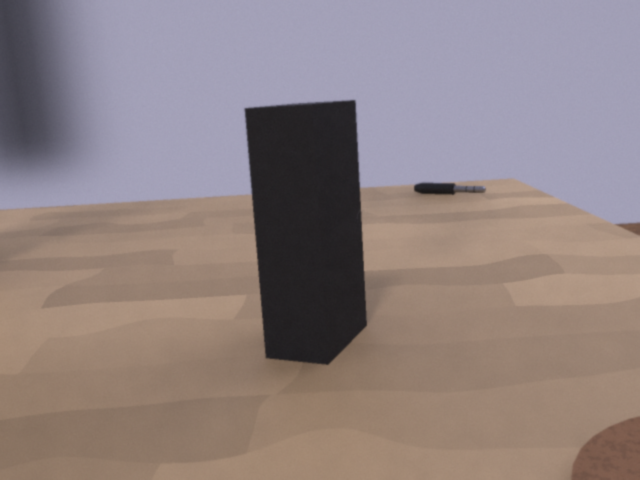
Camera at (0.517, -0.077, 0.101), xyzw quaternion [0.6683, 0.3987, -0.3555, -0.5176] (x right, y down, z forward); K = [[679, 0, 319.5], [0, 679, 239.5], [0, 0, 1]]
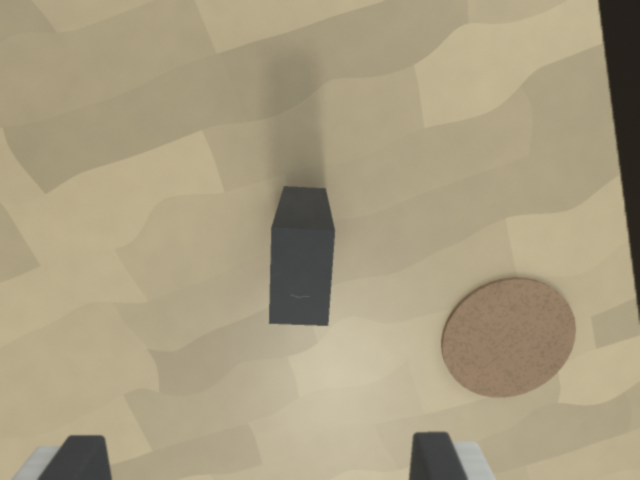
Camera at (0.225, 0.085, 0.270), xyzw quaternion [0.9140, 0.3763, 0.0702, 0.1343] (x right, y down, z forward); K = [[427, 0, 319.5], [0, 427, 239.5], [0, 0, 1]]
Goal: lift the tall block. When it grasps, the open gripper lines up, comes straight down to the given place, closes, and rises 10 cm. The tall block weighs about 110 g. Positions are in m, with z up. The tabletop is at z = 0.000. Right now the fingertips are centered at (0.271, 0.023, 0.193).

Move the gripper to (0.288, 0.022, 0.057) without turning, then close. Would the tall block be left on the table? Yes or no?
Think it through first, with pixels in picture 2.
Open fingertips: (245, 280) and (370, 281)
Their height above the table: 0.057 m
Way in: clear.
The fingers overlap it by 0.040 m from their tips.
Width at the pads: 0.027 m
Once gripped, the pads press on it head-on.
Weight: about 110 g
Center of mass: (302, 244), 0.019 m horizontally from the middle of where it's gripped
The pads can hold that.
Answer: No

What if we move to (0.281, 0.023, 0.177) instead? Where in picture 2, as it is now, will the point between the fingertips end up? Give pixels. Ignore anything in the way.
(295, 437)
